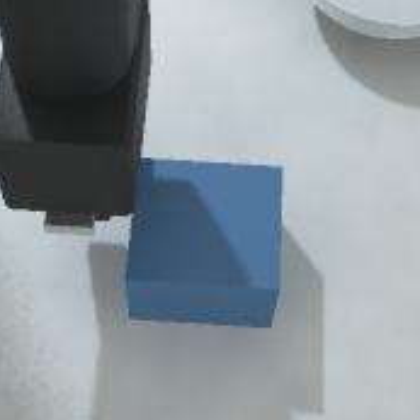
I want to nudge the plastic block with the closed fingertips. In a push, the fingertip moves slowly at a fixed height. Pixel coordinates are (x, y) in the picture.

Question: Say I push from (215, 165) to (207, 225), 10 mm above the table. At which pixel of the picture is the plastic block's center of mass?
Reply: (205, 243)

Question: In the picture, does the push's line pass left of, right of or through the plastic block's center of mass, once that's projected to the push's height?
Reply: Through it

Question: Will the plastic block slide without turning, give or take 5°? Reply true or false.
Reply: true
